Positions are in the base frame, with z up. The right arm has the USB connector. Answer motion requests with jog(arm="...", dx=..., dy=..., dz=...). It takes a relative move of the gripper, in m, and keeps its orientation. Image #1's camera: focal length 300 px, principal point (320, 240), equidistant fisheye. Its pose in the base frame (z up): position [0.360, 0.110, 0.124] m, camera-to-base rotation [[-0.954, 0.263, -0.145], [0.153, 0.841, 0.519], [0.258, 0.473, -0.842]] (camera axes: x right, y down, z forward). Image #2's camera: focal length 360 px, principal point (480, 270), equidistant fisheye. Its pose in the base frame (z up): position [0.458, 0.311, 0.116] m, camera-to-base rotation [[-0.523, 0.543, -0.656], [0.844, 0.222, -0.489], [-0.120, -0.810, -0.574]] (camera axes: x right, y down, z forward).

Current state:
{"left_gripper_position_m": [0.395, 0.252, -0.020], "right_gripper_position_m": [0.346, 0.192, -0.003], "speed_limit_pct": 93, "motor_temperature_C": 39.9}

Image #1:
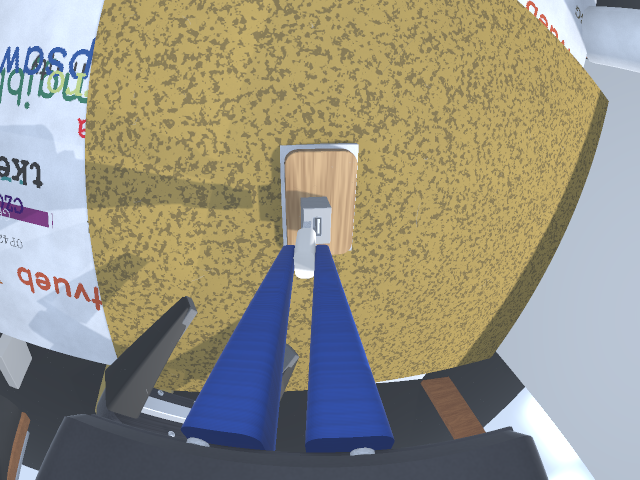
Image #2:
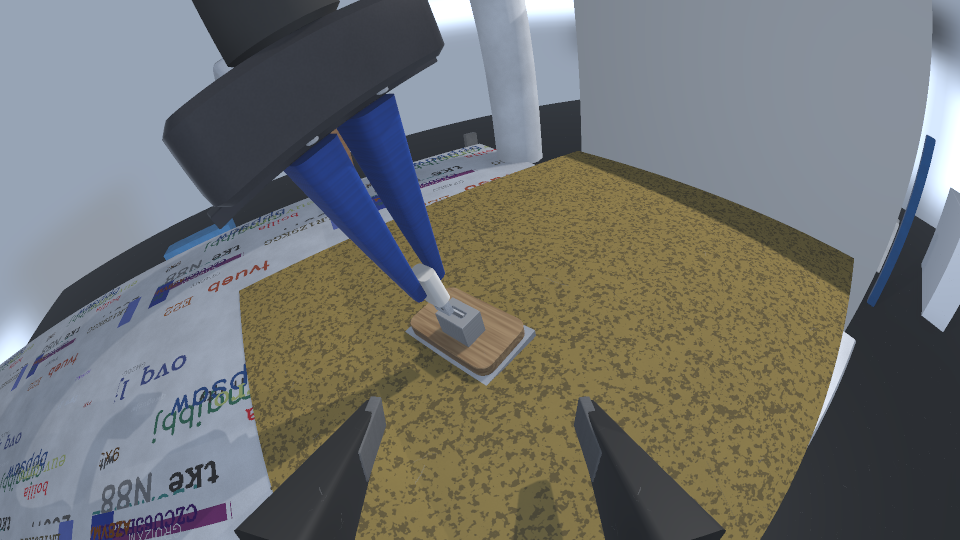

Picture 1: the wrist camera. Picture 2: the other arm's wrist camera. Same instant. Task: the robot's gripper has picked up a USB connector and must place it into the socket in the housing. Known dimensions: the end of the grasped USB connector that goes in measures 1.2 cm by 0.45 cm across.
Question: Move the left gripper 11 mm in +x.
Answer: jog(arm="left", dx=0.011, dy=0.000, dz=0.000)
